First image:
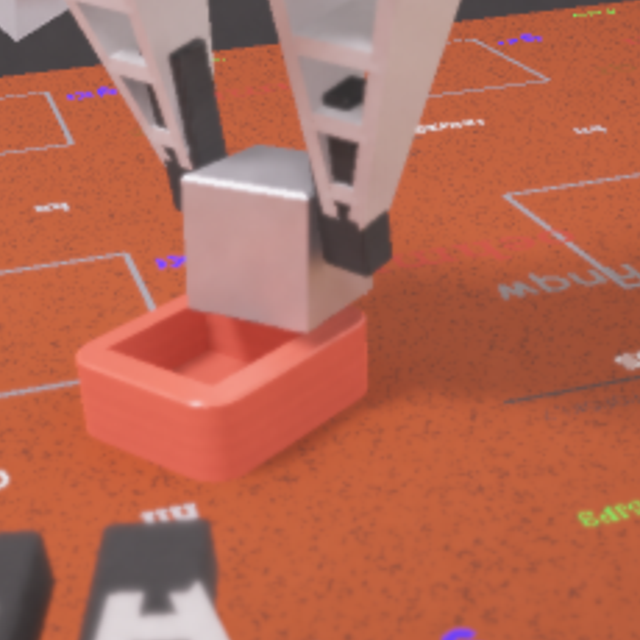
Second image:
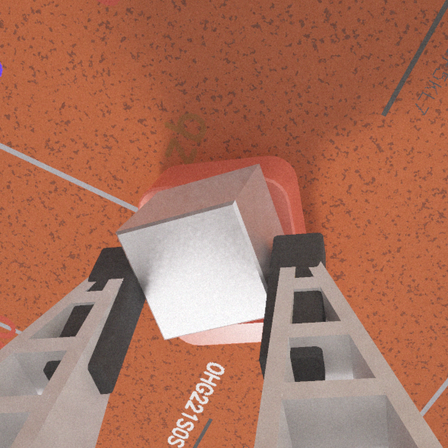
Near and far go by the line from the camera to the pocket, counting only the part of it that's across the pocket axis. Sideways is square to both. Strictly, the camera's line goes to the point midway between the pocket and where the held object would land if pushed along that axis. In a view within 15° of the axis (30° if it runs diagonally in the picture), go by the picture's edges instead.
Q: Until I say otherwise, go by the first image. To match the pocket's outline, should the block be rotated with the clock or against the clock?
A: with
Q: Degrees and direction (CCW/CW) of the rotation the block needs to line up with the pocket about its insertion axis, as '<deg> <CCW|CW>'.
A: 10 CW
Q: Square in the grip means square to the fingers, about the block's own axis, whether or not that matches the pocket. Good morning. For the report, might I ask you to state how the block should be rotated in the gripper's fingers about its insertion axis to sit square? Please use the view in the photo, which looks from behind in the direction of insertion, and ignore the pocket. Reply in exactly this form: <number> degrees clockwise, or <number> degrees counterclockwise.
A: 12 degrees clockwise
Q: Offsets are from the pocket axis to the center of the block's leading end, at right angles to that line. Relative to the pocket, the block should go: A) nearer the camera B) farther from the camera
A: A
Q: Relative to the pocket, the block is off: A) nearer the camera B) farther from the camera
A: B
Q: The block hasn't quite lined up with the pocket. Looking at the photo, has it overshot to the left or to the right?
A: It has overshot to the right.
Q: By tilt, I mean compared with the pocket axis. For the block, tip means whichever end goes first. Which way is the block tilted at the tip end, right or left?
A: Left
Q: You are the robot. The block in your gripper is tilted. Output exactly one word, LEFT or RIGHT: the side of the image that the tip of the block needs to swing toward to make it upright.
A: RIGHT
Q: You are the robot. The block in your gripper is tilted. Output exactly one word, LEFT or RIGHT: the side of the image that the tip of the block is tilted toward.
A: LEFT
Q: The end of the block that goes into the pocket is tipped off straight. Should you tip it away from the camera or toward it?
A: away
